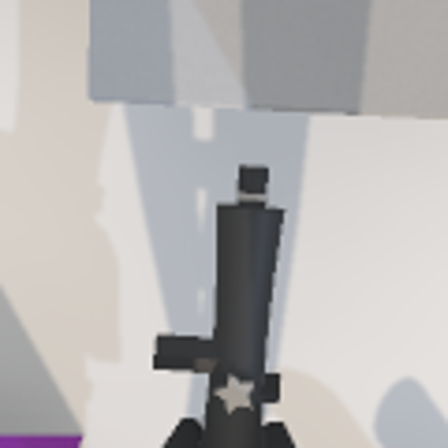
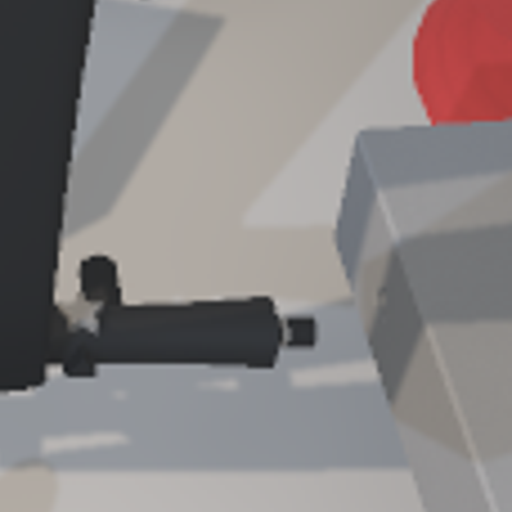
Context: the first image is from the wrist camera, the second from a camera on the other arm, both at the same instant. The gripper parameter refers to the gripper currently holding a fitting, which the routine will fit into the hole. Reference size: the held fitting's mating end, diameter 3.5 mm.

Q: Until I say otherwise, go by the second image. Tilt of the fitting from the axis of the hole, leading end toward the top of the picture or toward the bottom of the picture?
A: down
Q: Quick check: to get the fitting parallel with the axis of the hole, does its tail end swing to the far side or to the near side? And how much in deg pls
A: 1 degree to the far side
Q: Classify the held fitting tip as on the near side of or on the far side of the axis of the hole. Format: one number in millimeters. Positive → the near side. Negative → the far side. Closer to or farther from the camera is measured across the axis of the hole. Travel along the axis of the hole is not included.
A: -3.0
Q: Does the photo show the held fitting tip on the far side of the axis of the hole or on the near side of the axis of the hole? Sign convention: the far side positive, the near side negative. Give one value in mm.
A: 3.0
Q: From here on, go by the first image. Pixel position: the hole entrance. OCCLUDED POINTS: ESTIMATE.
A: (256, 106)
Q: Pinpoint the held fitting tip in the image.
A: (254, 166)
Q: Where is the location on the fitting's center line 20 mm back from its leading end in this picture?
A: (240, 333)
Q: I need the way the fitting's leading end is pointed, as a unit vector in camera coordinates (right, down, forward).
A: [0.08, -0.99, -0.11]
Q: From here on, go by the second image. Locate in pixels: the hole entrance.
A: (381, 305)
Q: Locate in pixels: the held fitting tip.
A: (312, 331)
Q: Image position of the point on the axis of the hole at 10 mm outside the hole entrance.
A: (291, 310)
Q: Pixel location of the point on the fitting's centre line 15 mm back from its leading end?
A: (179, 333)
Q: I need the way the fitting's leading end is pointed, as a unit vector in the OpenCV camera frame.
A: [1.00, -0.01, 0.01]
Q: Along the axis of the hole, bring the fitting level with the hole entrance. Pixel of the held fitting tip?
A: (376, 327)
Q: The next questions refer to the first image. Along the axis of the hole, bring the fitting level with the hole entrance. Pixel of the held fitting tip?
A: (257, 105)
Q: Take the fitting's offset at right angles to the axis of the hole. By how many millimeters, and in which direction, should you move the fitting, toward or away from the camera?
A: 3.9 mm toward the camera
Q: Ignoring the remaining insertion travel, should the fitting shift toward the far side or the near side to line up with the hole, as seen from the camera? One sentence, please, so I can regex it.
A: It should shift toward the near side.
